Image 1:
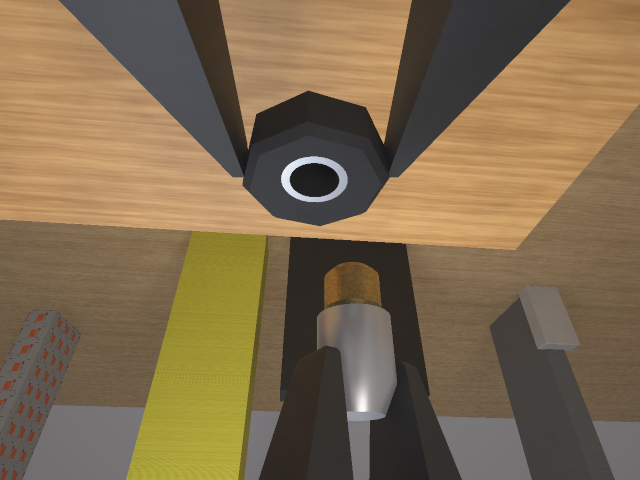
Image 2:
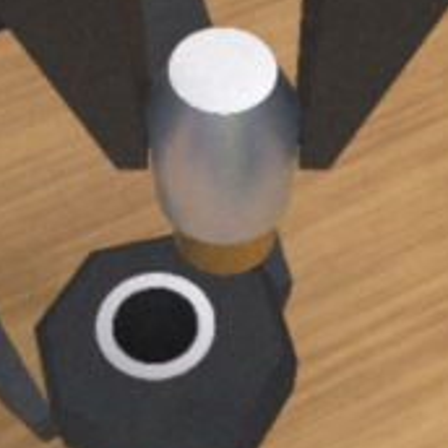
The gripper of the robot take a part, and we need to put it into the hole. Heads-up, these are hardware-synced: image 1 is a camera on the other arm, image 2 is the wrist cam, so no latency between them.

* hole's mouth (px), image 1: (314, 180)
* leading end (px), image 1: (351, 271)
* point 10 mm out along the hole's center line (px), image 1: (314, 206)
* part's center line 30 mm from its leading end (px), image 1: (356, 383)
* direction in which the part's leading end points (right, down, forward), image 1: [0.00, -0.83, 0.56]
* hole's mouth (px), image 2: (155, 325)
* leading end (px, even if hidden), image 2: (224, 237)
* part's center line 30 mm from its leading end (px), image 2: (223, 109)
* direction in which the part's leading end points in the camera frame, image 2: [-0.04, 0.41, 0.91]
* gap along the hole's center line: 28.3 mm
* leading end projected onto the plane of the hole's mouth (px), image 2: (225, 322)
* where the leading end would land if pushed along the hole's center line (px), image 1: (347, 194)
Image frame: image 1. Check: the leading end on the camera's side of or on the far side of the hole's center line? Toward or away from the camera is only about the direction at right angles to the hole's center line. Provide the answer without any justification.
far side
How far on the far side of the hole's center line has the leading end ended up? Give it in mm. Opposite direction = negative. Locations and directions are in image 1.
6.4
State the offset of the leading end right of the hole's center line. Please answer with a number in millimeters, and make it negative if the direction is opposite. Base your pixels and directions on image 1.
10.3
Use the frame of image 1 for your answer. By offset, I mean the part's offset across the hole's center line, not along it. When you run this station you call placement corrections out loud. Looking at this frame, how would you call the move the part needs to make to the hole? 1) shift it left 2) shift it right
1
